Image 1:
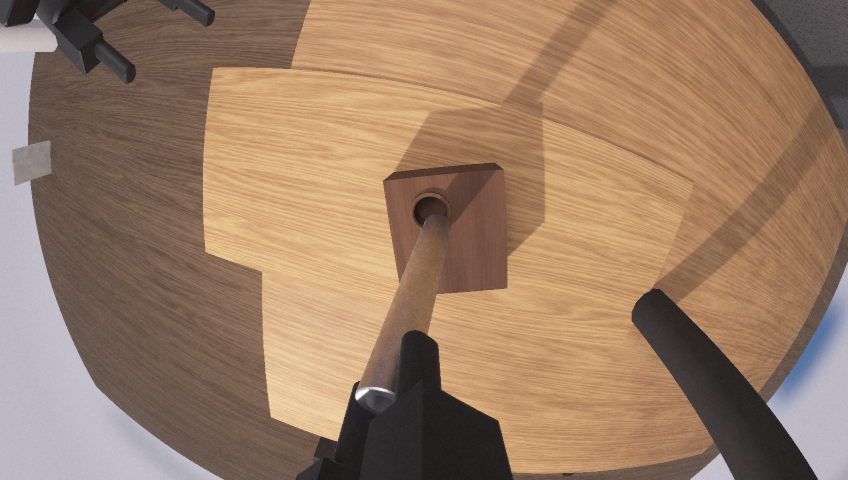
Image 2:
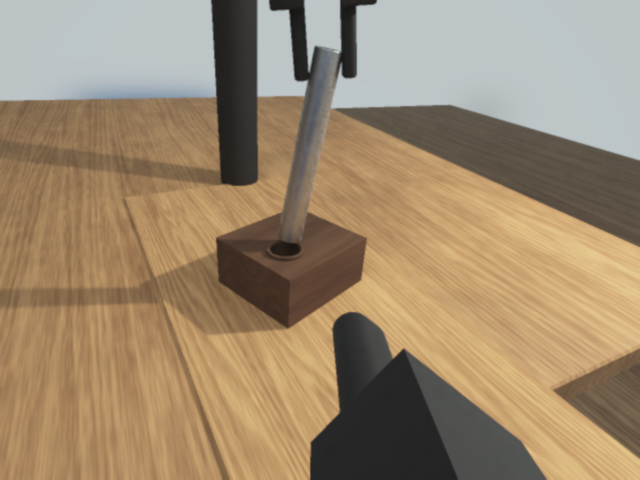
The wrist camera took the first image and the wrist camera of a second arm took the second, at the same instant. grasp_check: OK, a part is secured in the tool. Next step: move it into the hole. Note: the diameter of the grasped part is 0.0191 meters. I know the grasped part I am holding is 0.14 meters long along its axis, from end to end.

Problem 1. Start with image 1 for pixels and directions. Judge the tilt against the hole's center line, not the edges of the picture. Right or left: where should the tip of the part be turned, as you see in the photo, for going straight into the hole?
left
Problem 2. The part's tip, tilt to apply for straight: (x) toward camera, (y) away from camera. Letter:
y
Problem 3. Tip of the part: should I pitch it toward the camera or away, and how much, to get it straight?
Away, 7.6°
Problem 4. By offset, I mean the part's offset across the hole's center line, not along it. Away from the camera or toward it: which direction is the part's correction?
Toward the camera.
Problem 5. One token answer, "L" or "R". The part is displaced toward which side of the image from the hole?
R
